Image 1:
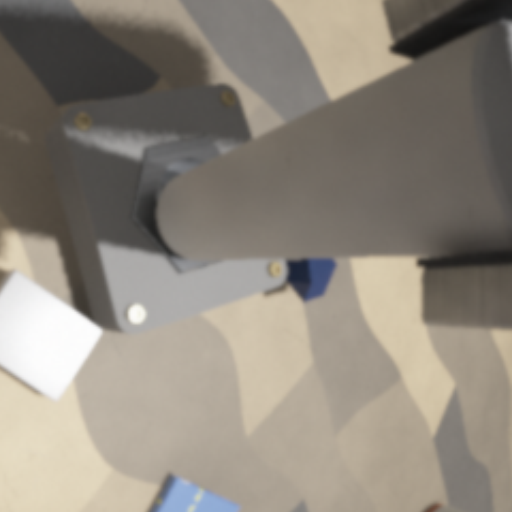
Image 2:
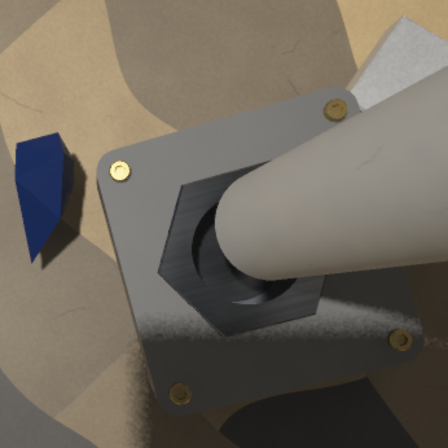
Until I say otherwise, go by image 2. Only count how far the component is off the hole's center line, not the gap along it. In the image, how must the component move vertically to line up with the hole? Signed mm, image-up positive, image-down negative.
-5 mm
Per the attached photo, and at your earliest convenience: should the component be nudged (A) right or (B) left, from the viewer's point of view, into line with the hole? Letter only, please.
B
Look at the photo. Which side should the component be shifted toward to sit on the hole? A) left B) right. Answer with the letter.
A
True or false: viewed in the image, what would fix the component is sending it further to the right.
False
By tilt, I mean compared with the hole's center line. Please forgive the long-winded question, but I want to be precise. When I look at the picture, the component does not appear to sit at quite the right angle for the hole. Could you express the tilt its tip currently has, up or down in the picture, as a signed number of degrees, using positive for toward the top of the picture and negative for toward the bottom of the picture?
-3°
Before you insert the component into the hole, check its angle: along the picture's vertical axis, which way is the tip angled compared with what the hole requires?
Down
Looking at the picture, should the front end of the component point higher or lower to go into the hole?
higher
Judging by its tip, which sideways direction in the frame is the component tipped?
Left
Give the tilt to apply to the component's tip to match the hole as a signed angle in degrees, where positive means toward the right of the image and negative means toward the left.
+10°
